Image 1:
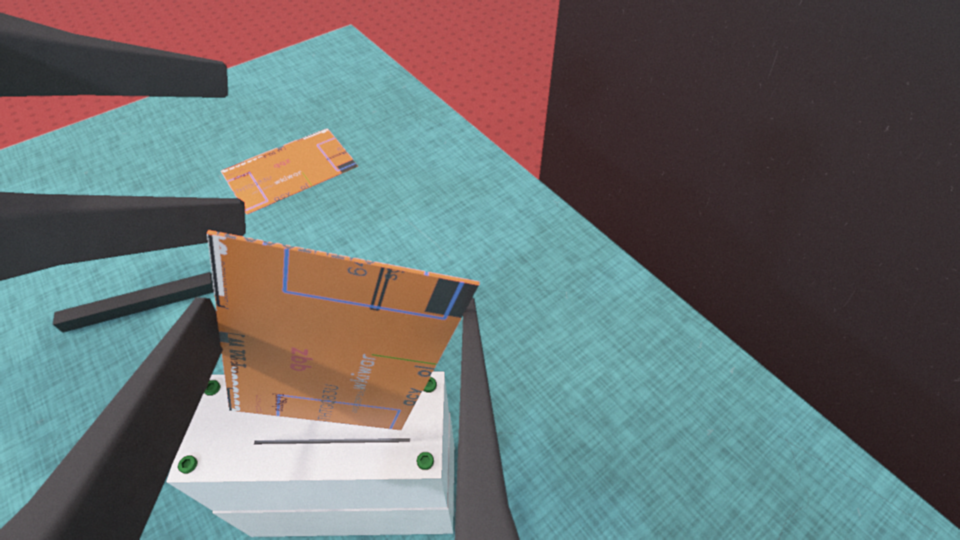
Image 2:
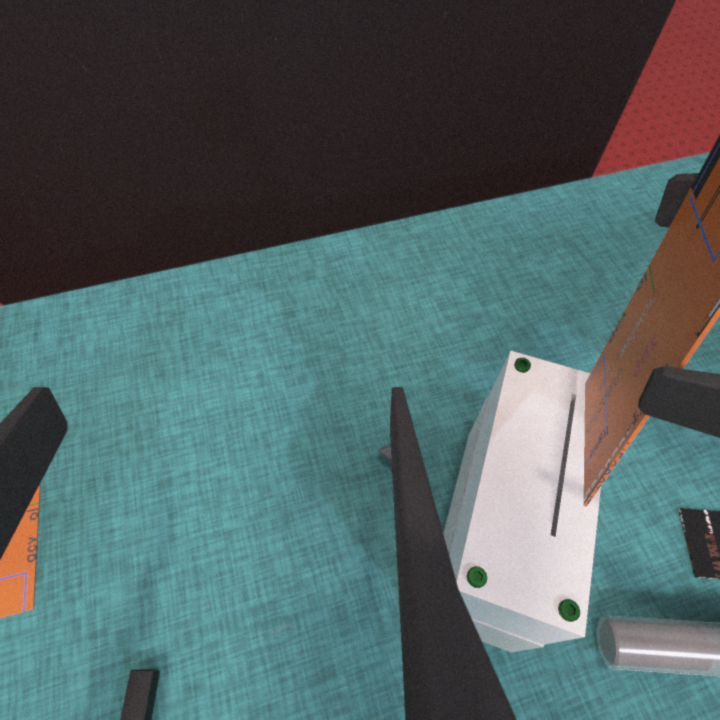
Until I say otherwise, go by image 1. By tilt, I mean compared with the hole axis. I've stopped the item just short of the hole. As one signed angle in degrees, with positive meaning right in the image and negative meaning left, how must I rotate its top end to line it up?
-18°
